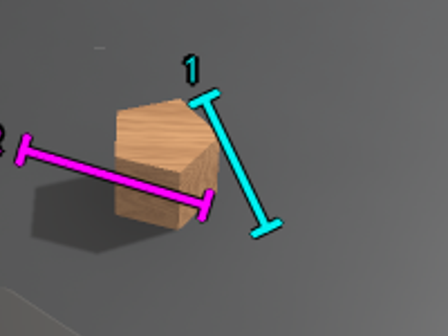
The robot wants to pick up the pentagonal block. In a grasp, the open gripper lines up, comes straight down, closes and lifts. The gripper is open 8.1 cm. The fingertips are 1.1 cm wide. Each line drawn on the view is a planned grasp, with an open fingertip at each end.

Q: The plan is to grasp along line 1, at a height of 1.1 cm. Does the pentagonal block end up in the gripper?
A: No.
